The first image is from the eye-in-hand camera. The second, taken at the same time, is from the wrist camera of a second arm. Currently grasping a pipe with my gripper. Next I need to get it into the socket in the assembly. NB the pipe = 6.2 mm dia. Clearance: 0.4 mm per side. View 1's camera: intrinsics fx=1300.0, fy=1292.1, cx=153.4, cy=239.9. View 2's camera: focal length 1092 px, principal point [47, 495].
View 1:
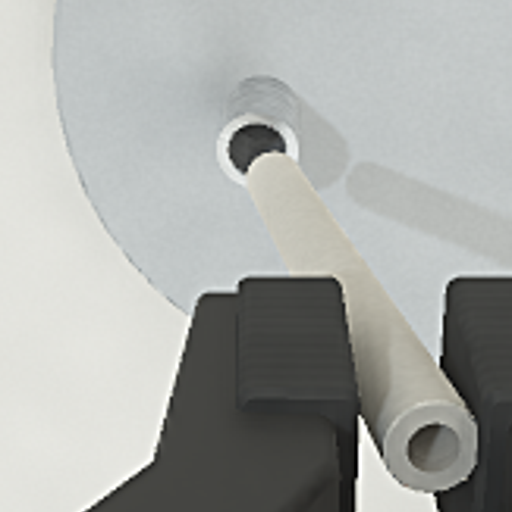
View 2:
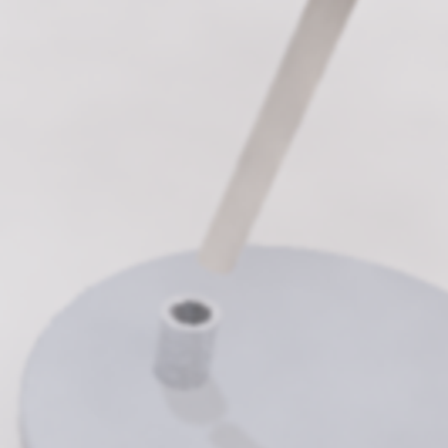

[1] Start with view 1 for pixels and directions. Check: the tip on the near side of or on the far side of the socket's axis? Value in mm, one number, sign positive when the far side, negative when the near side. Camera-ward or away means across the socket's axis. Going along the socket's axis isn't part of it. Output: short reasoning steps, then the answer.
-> View 1: tip at [273, 178], socket at [257, 150]
View 2: tip at [214, 262], socket at [190, 312]
Let g be the gap along the axis, d the offset away from view 1's camera, and s the offset to the right in view 1
s ≈ 2.2 mm
In view 1 it looks 2.9 mm out along the axis: 0.4 g + 0.92 d - 0.02 s = 2.9
In view 2 it looks 8.1 mm out along the axis: 0.8 g - 0.52 d - 0.28 s = 8.1
Solving: g = 10.1 mm, d = -1.2 mm
=> -1.2

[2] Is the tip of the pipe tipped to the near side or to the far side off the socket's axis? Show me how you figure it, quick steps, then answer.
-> Tip at [273, 178]
50 mm back along its center line: [365, 334]
If it were straight, that would be at [248, 443]
The difference has a component of 110.1 px to the near side
At about 10.75 px/mm, that's 110.1 / 10.75 = 10.2 mm
Its rear end leans asin(10.2 / 50) = 12° that way, so its tip points to the far side
=> far side

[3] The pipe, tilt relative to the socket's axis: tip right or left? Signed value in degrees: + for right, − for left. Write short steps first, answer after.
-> Tip at [273, 178]
50 mm back along its center line: [365, 334]
If it were straight, that would be at [248, 443]
The difference has a component of 102.1 px right
At about 13.06 px/mm, that's 102.1 / 13.06 = 7.8 mm
Its rear end leans asin(7.8 / 50) = 9° that way, so its tip points left
=> -9

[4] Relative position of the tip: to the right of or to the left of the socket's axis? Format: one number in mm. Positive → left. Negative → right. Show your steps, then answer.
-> Tip at [273, 178], socket at [257, 150]
Gap along the axis ≈ 10.0 mm
Pushed straight in, it lands at [276, 143]
Its miss has a component of 18.5 px right
Scale that way ≈ 8.39 px/mm
Offset = 18.5 / 8.39 = 2.2 mm
=> -2.2
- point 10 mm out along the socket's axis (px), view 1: [252, 186]
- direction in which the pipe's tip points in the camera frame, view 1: [-0.05, -0.28, 0.96]
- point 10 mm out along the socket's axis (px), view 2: [198, 260]
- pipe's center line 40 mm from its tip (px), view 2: [328, 9]
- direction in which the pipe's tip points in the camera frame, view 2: [-0.28, 0.70, 0.65]
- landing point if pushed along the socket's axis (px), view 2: [206, 314]

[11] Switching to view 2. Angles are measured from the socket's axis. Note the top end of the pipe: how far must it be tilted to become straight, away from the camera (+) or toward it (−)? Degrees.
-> -6°
